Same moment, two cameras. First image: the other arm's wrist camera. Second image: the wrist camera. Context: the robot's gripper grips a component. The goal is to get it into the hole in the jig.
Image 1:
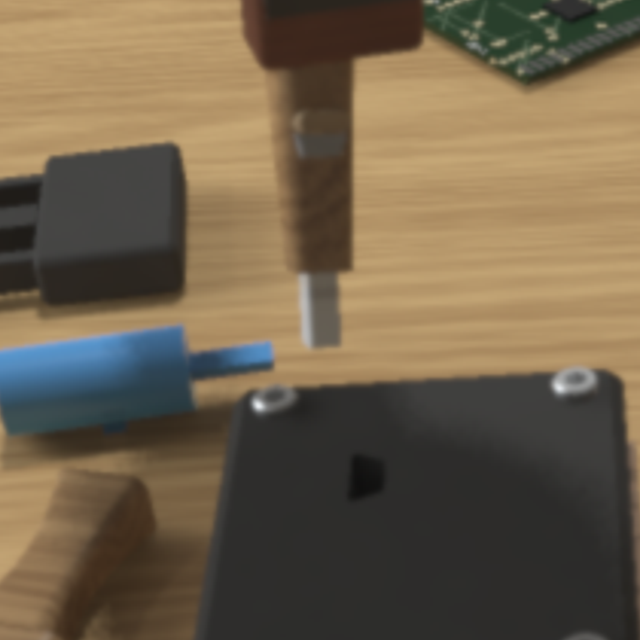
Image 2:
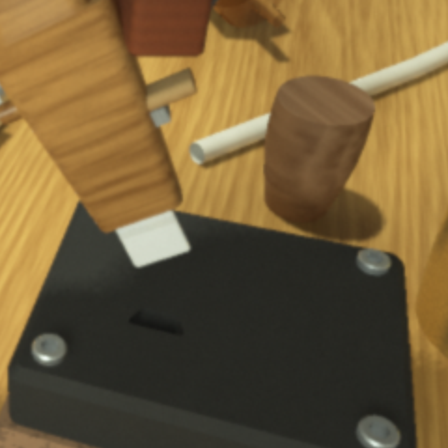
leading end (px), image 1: (322, 345)
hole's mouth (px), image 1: (367, 476)
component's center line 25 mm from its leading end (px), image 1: (309, 92)
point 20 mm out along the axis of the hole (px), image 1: (344, 320)
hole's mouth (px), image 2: (157, 320)
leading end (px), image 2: (162, 251)
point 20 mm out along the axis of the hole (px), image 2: (172, 222)
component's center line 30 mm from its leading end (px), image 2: (67, 64)
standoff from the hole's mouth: 16.7 mm
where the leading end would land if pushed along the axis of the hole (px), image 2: (150, 332)
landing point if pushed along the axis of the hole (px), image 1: (343, 475)
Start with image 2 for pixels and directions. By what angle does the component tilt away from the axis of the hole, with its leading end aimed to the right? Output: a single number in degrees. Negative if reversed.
29
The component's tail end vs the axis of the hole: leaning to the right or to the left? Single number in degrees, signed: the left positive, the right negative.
29
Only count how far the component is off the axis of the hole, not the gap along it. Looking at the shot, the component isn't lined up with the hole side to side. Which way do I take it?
Right
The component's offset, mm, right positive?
-0.8 mm
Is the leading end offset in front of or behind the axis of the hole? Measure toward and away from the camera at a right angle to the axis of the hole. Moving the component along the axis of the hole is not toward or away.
in front
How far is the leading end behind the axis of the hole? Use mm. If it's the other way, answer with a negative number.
-2.6
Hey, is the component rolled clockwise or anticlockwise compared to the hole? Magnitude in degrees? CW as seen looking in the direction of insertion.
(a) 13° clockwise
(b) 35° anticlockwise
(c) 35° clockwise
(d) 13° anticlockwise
d
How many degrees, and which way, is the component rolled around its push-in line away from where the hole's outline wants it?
13° counterclockwise.
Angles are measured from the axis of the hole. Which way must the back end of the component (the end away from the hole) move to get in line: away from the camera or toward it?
Toward it
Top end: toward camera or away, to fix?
toward
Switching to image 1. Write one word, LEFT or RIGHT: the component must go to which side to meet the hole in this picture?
RIGHT
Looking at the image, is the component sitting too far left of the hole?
Yes
